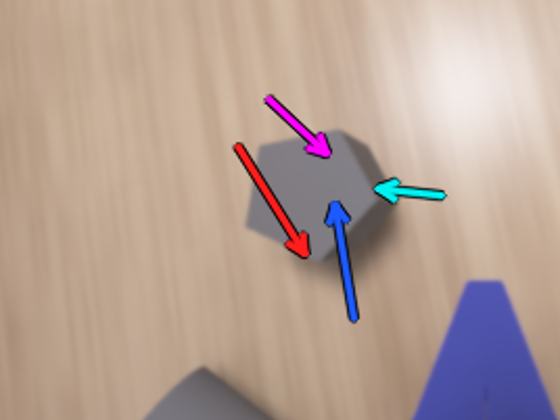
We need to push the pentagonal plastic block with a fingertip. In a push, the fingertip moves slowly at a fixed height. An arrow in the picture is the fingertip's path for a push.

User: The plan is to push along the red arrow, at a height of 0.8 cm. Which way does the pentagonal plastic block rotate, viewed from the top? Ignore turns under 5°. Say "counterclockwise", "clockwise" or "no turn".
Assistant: counterclockwise
